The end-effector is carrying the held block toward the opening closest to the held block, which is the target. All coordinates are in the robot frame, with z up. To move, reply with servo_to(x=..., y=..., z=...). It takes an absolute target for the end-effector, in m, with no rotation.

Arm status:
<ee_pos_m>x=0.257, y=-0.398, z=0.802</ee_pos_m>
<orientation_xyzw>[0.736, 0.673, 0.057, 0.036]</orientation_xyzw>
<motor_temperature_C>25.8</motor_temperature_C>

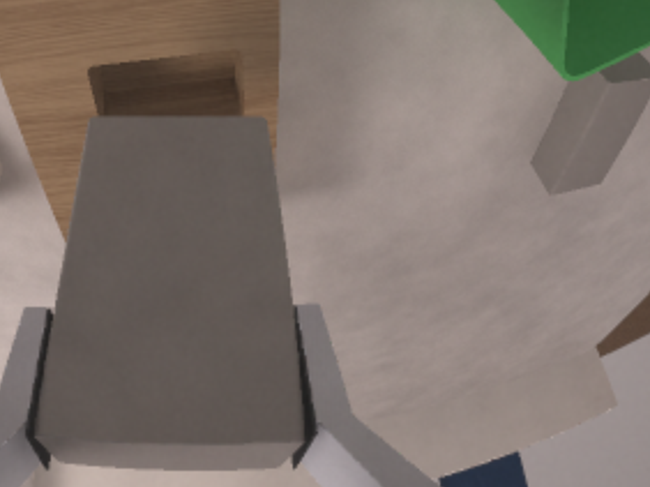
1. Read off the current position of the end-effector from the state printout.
x=0.257, y=-0.398, z=0.802
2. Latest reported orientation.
[0.736, 0.673, 0.057, 0.036]
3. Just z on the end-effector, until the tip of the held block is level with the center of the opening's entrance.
servo_to(x=0.257, y=-0.398, z=0.773)
